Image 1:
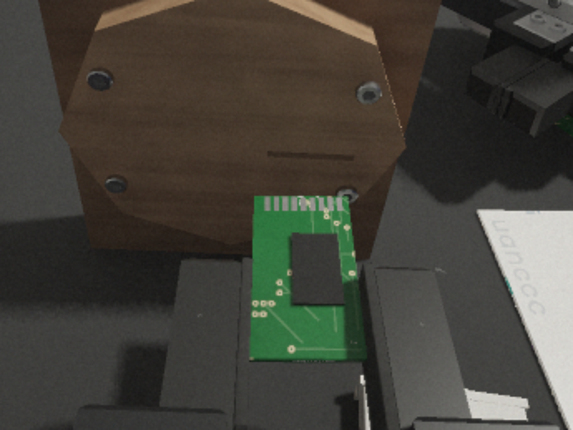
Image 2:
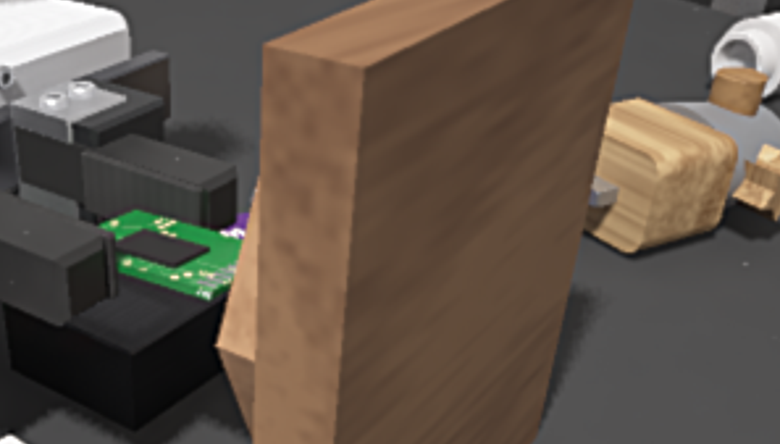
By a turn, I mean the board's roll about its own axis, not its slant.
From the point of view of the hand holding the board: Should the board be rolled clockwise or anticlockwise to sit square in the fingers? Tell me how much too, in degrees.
3.9° clockwise
